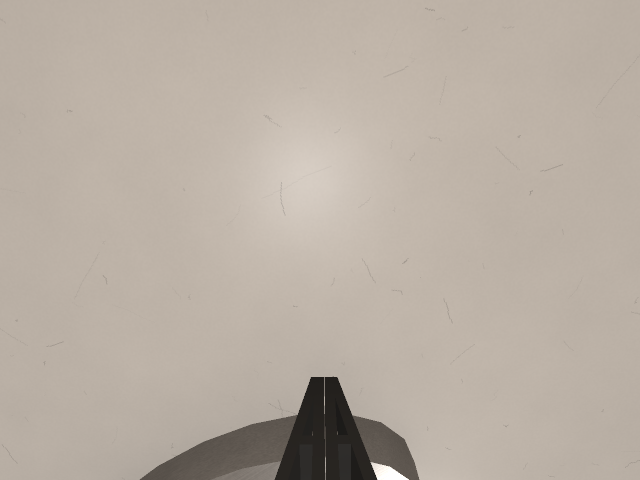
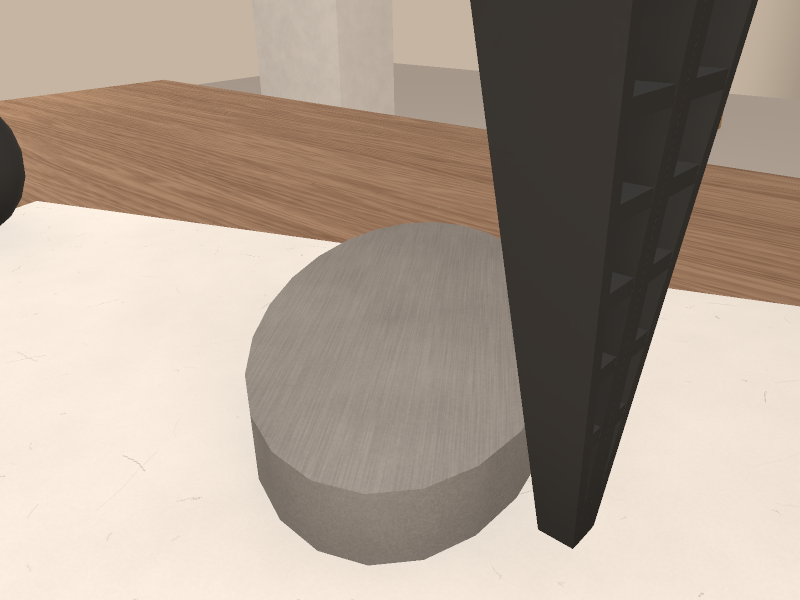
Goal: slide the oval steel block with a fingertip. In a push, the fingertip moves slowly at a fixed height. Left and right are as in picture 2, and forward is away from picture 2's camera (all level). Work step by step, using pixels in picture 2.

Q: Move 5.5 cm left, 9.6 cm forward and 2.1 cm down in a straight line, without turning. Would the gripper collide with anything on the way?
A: Path of the gripper's tip: [565, 527] to [334, 370]
Height above the table: 0.7 cm to -1.4 cm
After 1.3 cm, a finger hits the oval steel block at [508, 439].
Answer: Yes
